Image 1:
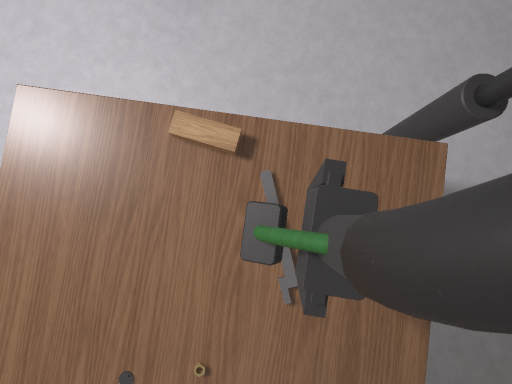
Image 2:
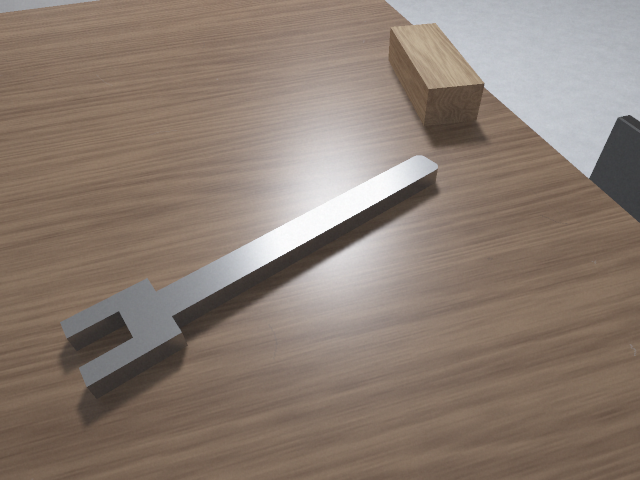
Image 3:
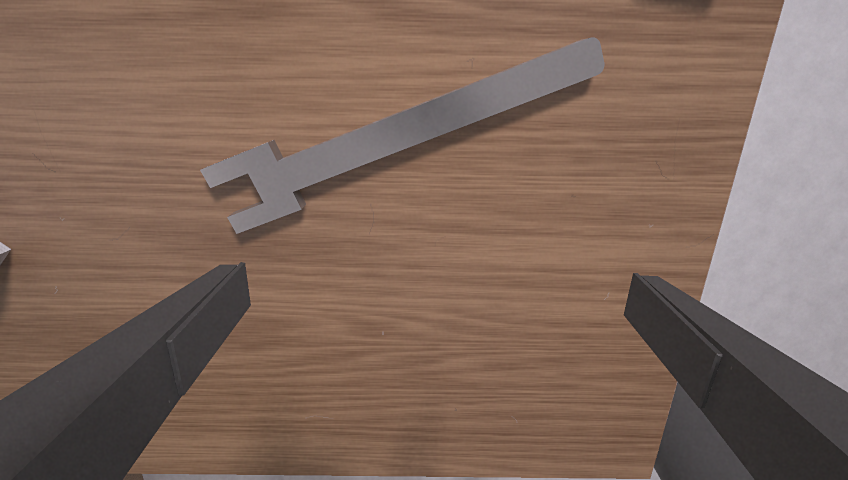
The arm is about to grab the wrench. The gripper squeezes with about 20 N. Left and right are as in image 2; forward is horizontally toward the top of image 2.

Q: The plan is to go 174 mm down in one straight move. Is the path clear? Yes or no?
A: No
